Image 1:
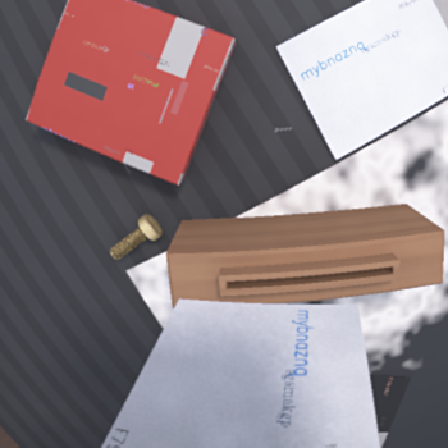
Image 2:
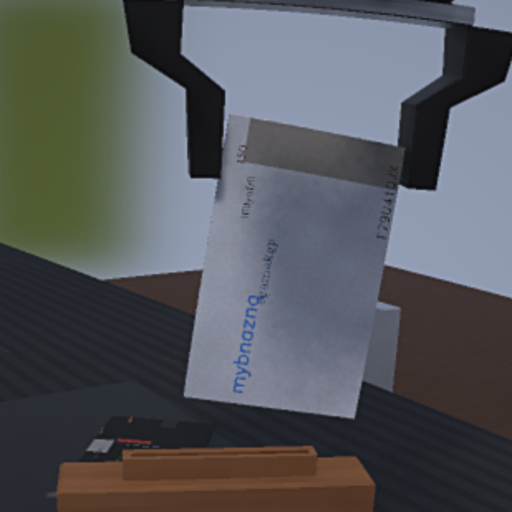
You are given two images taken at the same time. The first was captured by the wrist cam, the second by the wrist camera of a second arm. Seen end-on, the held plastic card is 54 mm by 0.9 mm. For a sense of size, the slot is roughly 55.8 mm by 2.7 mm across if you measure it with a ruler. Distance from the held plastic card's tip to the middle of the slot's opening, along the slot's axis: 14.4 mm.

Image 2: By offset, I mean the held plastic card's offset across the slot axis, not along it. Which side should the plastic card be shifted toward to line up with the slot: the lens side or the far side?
the lens side

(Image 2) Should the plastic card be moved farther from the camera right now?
No

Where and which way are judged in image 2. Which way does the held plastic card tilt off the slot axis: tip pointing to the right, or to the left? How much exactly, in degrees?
left, 7 degrees

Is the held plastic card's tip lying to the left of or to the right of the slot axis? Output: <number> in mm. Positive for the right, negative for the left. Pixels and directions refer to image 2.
+15

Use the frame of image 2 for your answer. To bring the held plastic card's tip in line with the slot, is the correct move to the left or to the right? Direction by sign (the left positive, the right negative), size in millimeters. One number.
+15

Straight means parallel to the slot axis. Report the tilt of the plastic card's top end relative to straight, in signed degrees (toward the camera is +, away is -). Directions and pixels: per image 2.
-6°

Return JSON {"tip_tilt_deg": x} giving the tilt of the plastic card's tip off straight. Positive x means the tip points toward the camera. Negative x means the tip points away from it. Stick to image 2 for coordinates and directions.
{"tip_tilt_deg": 6}

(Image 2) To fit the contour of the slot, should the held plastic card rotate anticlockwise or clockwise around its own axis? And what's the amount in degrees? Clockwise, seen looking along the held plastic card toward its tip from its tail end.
anticlockwise, 2 degrees
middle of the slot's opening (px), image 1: [311, 280]
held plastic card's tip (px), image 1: [267, 304]
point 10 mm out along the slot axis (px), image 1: [315, 292]
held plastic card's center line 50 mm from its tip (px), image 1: [245, 422]
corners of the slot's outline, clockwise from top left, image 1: [226, 282], [393, 267], [392, 274], [226, 289]
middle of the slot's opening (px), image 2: [220, 452]
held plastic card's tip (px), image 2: [270, 407]
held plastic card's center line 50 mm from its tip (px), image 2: [298, 247]
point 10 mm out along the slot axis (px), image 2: [221, 422]
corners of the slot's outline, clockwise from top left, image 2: [130, 452], [306, 449], [308, 452], [130, 456]
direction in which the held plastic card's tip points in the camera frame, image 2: [-0.17, 0.96, 0.24]
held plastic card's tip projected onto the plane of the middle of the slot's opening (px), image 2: [267, 450]
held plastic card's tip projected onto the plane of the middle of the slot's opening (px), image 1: [265, 285]

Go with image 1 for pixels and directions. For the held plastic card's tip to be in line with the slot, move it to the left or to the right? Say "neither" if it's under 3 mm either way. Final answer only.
right

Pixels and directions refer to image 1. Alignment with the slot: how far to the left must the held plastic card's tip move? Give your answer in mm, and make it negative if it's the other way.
-15
